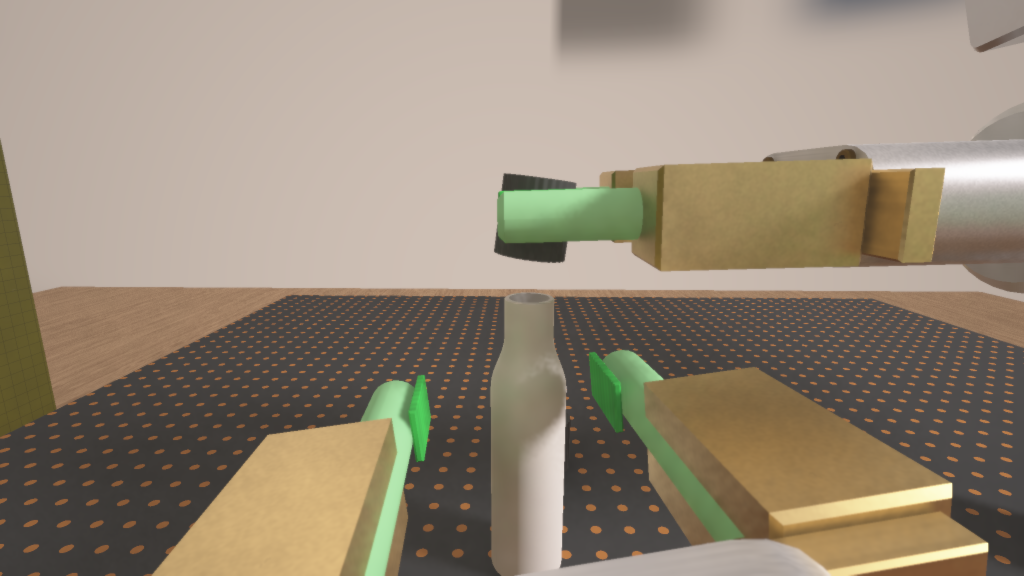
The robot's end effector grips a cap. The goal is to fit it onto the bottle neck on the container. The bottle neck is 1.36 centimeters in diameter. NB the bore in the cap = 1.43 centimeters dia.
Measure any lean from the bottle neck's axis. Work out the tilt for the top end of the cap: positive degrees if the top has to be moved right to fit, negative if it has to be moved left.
-7°
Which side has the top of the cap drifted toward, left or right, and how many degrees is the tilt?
Right, 7°
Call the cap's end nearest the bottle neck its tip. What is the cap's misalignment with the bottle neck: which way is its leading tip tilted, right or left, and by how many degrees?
Left, 7 degrees
